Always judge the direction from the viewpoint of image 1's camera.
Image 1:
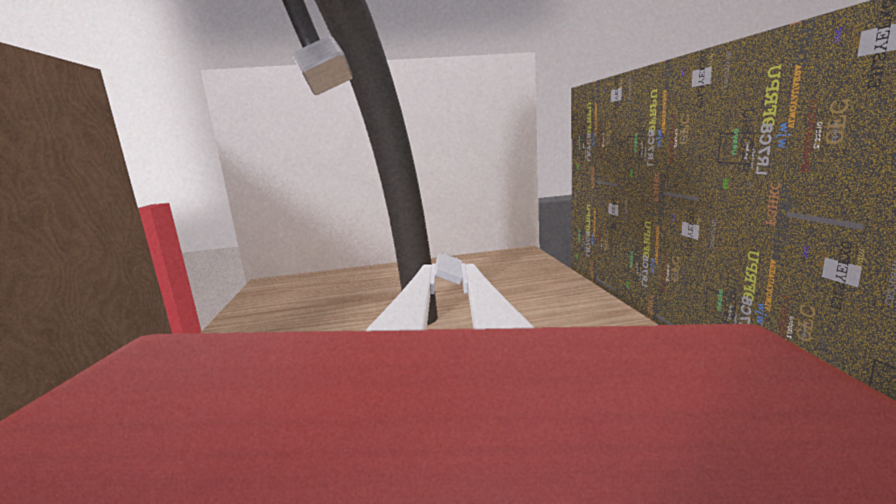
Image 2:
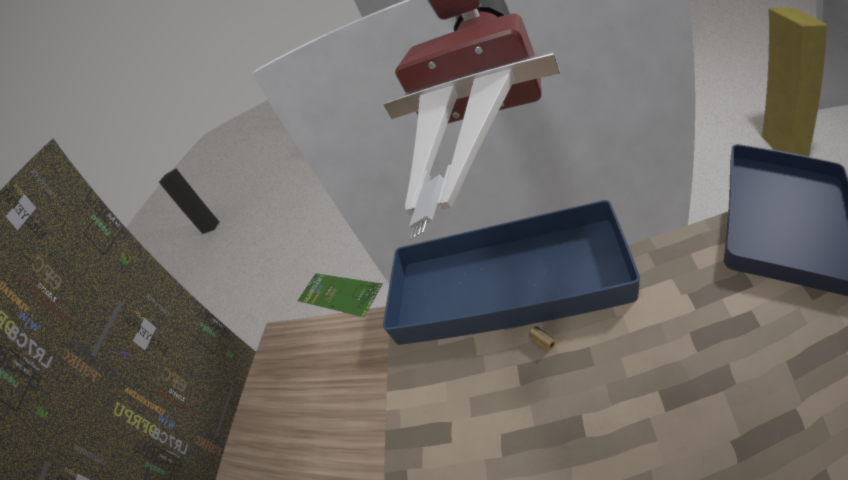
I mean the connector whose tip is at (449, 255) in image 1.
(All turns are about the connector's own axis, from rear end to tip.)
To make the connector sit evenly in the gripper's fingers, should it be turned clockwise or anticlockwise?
Anticlockwise
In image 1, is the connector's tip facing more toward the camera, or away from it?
Away
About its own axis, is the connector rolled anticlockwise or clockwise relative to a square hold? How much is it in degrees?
22 degrees clockwise
